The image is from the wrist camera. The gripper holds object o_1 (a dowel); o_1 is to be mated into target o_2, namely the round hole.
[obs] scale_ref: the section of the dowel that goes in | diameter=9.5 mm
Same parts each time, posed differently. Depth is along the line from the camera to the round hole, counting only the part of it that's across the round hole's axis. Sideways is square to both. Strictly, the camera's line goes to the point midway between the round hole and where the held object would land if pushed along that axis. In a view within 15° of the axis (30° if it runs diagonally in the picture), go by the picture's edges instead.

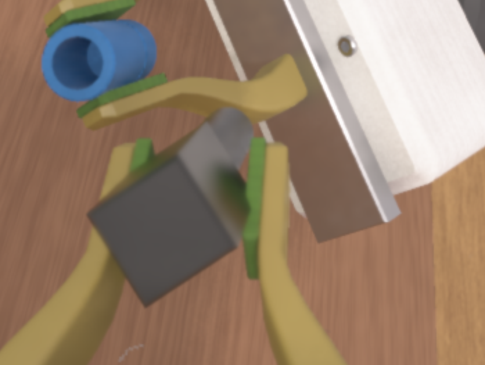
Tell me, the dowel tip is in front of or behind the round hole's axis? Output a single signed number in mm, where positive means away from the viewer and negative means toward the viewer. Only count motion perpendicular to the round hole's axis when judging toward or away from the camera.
-21

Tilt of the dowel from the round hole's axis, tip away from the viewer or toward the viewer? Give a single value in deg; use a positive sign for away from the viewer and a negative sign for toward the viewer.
5

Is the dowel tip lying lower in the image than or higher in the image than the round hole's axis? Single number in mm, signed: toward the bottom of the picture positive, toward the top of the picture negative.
23

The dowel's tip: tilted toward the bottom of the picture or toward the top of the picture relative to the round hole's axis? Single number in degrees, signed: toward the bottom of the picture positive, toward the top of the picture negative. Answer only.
-2

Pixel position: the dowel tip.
(227, 133)

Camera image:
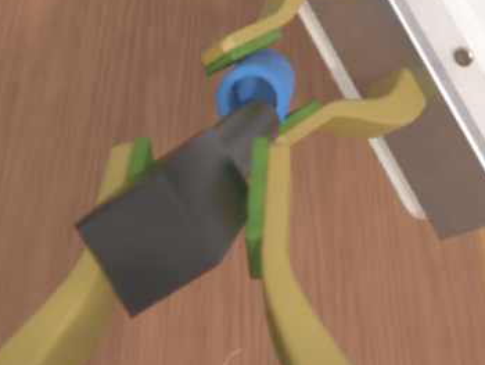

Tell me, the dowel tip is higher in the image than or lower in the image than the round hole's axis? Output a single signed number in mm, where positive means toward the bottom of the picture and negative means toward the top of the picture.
2

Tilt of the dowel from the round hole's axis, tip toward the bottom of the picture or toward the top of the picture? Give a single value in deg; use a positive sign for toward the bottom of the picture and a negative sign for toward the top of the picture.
-2

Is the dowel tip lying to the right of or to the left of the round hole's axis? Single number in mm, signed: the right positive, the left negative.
2

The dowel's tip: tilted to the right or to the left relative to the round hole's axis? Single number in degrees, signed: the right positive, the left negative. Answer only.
7

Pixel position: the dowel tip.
(254, 124)

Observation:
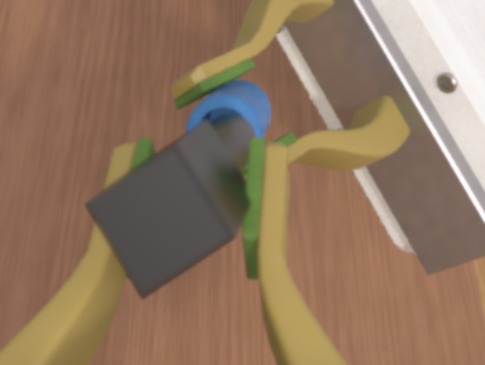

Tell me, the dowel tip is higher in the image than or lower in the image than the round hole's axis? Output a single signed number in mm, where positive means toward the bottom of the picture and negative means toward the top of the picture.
0

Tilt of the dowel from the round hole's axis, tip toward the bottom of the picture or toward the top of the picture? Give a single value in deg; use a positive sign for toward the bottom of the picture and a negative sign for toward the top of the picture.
2

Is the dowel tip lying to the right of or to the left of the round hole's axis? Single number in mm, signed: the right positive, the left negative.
2

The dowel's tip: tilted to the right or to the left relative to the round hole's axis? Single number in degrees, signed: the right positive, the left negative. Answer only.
1

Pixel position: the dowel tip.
(229, 140)

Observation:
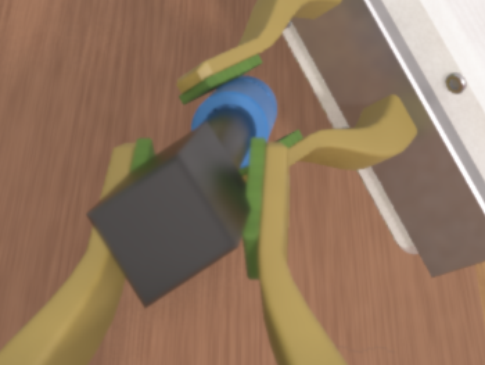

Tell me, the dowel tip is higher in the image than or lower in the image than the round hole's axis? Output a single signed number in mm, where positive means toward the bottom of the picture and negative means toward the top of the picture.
0

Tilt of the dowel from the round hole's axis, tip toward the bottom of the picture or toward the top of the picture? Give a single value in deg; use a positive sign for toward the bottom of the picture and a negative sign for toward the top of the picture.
0

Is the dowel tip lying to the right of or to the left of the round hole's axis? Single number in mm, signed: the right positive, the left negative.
0

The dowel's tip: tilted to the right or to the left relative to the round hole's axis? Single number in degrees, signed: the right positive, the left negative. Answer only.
0

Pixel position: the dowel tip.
(227, 133)

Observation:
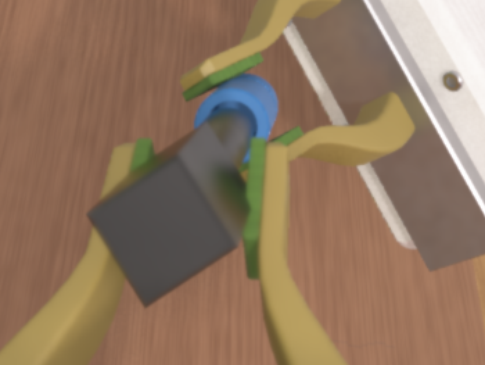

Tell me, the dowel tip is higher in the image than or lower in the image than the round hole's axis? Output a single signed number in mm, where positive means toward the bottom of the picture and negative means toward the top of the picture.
0

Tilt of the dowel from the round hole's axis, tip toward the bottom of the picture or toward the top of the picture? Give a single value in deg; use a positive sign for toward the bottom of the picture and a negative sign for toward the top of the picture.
0

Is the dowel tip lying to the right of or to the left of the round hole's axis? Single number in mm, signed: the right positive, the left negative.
0

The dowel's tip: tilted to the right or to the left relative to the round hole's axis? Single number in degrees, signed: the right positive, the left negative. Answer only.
0

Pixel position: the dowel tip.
(227, 133)

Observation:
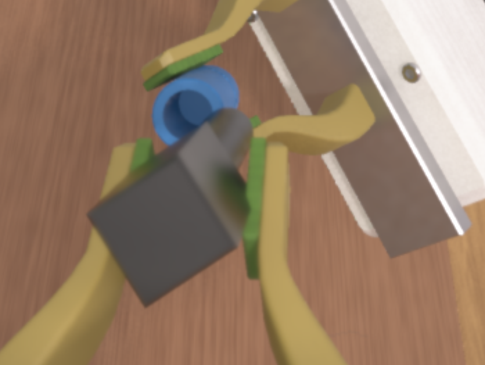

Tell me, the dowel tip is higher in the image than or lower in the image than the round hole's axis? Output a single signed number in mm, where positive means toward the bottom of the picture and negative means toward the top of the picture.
1

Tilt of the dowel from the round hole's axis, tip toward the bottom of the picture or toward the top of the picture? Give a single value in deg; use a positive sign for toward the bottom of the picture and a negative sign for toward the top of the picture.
0

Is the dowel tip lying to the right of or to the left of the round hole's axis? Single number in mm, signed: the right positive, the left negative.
9

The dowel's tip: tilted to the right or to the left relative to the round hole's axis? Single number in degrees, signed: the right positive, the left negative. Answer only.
0

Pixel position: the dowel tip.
(227, 133)

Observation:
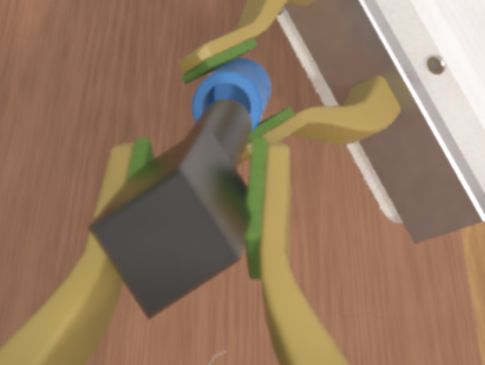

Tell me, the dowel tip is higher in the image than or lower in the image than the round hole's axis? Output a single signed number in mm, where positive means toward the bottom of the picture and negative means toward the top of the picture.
0

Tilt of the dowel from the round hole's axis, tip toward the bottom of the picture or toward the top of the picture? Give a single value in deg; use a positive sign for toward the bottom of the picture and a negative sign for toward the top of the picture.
-2

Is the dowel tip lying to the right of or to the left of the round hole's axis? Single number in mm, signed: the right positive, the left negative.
2

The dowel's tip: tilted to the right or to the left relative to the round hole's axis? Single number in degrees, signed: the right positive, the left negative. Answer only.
-1

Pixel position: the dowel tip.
(225, 125)

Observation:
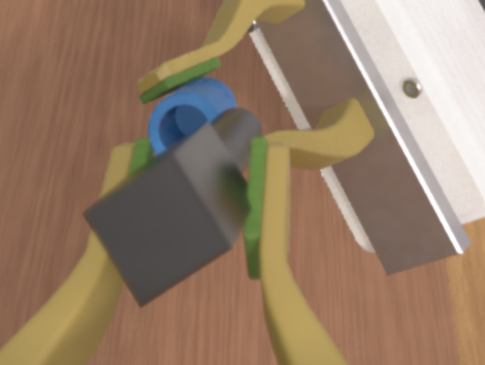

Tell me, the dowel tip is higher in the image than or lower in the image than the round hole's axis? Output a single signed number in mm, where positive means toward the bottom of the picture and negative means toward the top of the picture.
-1

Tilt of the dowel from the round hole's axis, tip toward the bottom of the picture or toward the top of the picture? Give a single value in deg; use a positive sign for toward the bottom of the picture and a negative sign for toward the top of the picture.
0

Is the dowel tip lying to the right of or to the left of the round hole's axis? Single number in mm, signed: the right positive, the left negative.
11

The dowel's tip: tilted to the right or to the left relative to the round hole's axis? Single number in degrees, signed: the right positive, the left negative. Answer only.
2

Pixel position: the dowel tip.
(236, 133)
